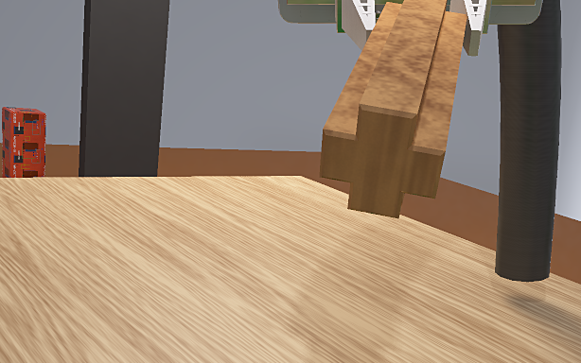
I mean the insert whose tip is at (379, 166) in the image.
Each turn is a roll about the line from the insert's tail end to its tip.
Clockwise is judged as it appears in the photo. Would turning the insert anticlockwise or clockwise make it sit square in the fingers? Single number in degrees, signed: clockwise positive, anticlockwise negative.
-5
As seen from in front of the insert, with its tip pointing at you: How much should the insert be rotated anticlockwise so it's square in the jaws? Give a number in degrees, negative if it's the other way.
5
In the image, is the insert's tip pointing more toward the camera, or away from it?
Toward
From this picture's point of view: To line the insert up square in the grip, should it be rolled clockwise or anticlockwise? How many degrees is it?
Anticlockwise, 5°
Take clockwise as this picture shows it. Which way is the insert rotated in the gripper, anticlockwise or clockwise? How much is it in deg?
Clockwise, 5°
